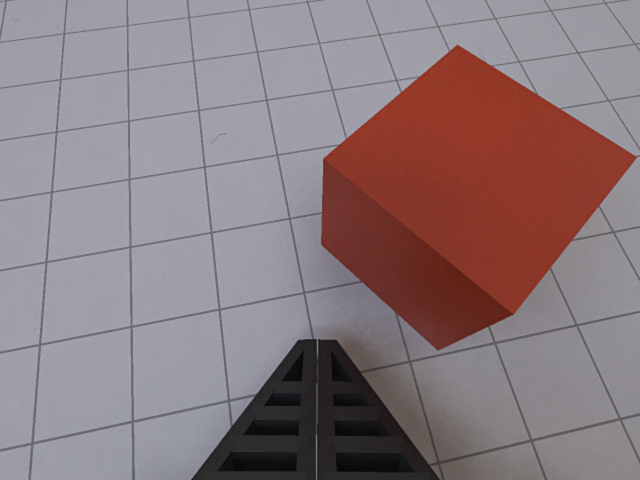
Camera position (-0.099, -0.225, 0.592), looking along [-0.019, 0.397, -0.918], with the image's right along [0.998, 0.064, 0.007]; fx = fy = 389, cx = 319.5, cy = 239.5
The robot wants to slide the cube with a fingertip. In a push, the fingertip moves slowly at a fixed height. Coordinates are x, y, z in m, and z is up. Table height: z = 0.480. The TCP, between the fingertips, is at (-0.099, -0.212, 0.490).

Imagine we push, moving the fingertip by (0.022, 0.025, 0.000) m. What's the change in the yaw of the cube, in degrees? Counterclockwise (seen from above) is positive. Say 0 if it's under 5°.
0

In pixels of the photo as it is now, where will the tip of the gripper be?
(402, 265)

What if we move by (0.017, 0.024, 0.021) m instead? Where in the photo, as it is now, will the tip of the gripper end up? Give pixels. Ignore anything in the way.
(399, 238)

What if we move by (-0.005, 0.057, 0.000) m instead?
(312, 163)
